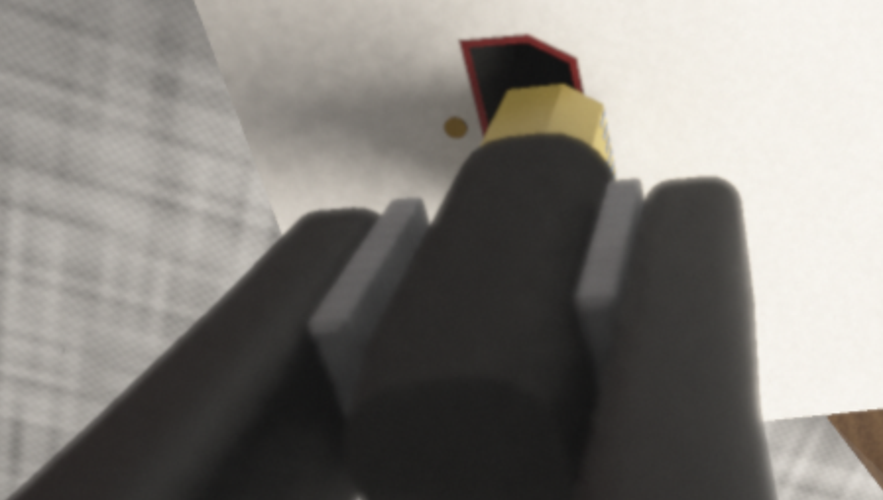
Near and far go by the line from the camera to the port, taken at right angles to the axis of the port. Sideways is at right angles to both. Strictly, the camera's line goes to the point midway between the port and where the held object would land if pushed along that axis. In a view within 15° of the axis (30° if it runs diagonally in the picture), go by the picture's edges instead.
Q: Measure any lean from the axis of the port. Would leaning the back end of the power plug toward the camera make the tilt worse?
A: Yes
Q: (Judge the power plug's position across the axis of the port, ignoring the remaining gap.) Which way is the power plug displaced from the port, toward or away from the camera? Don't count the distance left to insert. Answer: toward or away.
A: away
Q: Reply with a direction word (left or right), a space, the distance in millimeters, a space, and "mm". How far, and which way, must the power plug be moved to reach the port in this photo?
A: left 4 mm
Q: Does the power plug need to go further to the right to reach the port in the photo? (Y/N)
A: N
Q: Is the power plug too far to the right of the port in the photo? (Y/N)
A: Y
